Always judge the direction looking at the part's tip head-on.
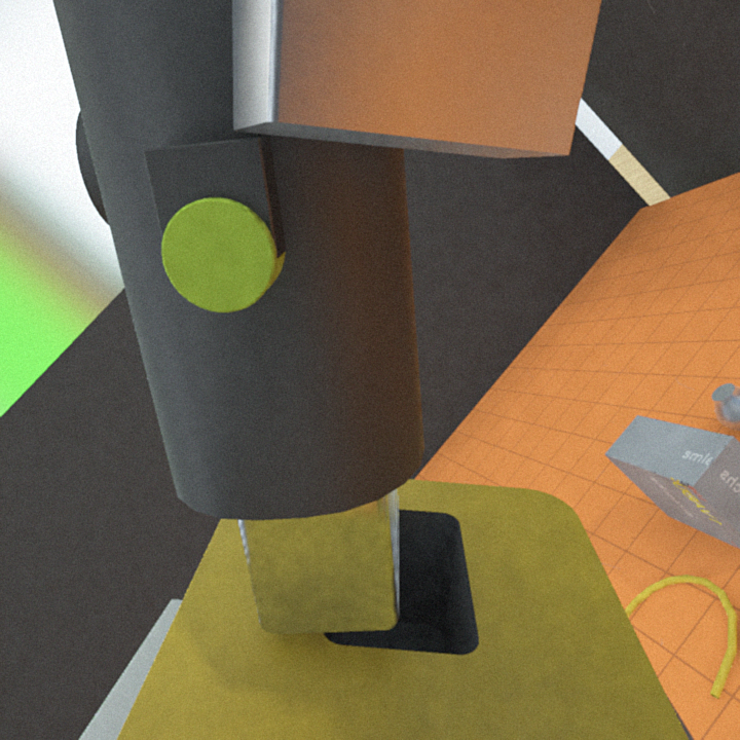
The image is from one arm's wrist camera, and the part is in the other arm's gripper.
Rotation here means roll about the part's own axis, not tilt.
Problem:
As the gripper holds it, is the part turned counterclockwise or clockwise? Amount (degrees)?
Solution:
Counterclockwise, 30°

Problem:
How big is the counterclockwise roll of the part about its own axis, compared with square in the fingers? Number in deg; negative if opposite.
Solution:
30
